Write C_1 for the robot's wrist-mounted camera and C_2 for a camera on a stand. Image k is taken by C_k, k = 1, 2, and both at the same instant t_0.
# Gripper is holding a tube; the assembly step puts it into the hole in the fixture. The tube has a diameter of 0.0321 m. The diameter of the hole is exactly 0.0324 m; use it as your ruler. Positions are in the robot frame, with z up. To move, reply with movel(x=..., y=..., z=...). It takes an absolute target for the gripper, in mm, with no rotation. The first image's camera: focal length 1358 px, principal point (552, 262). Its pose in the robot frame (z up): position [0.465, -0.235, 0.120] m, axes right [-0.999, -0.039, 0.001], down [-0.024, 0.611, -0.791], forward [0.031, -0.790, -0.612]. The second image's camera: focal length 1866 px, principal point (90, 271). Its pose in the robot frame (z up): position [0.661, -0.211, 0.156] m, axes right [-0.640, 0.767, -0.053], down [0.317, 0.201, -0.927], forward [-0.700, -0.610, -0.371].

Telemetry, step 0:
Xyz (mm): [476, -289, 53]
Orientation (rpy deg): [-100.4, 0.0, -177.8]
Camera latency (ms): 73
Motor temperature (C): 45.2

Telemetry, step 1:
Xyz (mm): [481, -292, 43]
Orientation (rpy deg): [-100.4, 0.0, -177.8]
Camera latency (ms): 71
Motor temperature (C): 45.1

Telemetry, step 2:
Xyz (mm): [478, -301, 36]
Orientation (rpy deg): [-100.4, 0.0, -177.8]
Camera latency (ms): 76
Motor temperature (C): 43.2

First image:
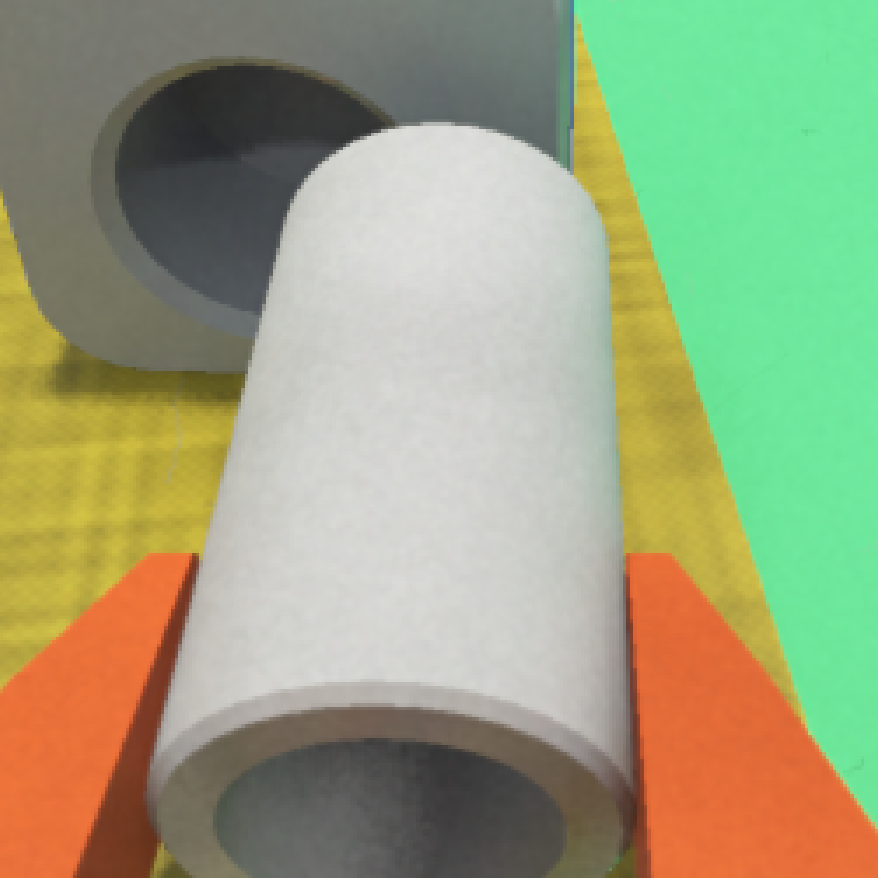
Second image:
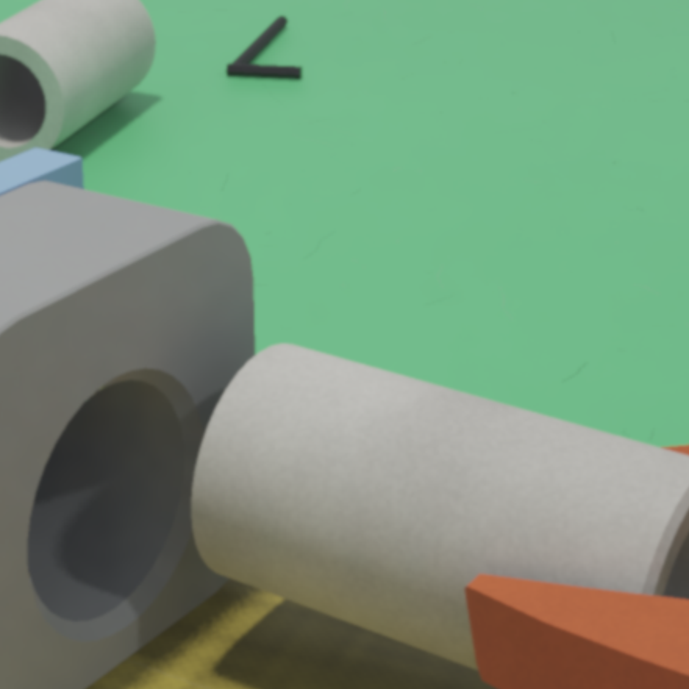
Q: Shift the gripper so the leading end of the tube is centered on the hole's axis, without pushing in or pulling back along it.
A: movel(x=498, y=-301, z=36)
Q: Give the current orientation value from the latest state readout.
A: [-100.4, 0.0, -177.8]
